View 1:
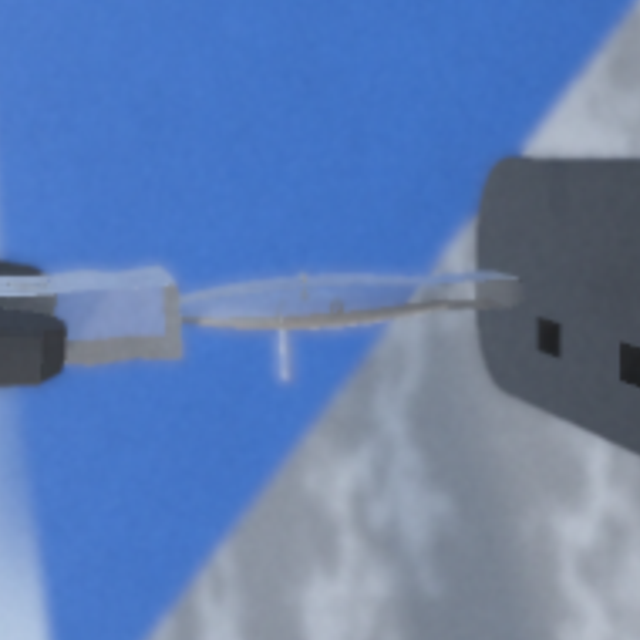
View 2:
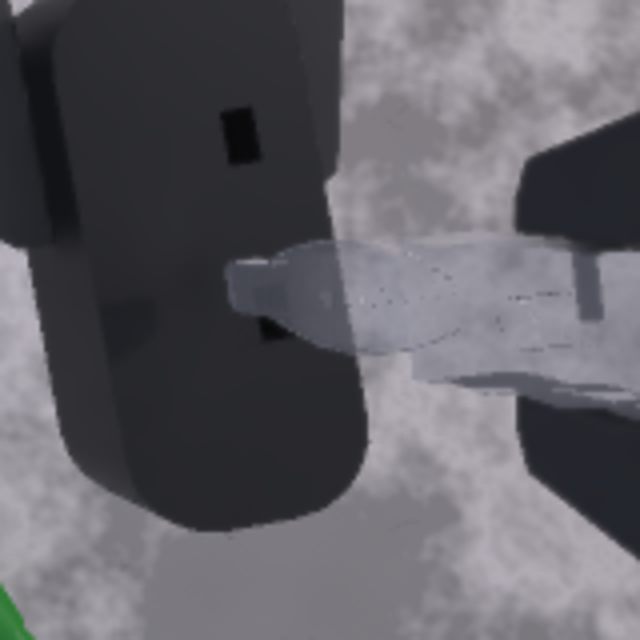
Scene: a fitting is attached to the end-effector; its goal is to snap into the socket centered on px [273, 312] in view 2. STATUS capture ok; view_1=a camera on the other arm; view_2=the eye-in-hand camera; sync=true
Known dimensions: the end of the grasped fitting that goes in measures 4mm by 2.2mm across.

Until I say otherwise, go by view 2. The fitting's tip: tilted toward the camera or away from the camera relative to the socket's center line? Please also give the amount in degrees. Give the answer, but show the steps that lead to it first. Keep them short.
Tip at [236, 284]
30 mm back along its center line: [487, 310]
If it were straight, that would be at [446, 318]
The difference has a component of 40.2 px away from the camera
At about 15.99 px/mm, that's 40.2 / 15.99 = 2.5 mm
Its tail end leans asin(2.5 / 30) = 5° that way, so its tip points toward the camera
Answer: toward, 5°

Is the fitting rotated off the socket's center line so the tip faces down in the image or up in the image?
down

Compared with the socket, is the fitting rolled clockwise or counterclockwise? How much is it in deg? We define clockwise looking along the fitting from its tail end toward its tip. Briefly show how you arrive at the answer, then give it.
Across its tip, its midline runs from [234, 268] to [237, 301]
Matched to the socket, that would run from [233, 268] to [239, 300]
So it's rolled about 4° clockwise
Answer: clockwise, 4°

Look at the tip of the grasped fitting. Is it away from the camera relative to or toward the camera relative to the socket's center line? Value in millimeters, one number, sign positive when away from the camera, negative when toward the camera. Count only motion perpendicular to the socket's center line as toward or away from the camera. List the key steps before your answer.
View 2: tip at [236, 284], socket at [273, 312]
View 1: tip at [517, 287], socket at [549, 337]
Let g be the gap along the axis, d the offset away from view 2's camera, and s the offset downward in view 2
s ≈ -1.7 mm
In view 2 it looks -3.0 mm out along the axis: 0.42 g + 0.91 d + 0.01 s = -3.0
In view 1 it looks 2.1 mm out along the axis: 0.93 g + 0.17 d + 0.32 s = 2.1
Solving: g = 3.8 mm, d = -5.0 mm
Answer: -5.0

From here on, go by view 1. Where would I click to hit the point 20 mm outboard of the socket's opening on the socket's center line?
[289, 331]

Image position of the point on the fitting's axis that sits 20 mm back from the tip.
[251, 305]

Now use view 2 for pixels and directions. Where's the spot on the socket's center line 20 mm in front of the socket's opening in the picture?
[404, 336]

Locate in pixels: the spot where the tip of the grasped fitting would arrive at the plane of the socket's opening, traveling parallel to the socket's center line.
[216, 281]

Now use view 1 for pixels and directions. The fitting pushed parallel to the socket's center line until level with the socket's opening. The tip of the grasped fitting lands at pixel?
[567, 288]

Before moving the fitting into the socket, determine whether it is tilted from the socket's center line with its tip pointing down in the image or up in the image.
up

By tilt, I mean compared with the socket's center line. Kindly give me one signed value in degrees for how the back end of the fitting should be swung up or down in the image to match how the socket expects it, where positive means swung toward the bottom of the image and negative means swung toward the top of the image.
-5°
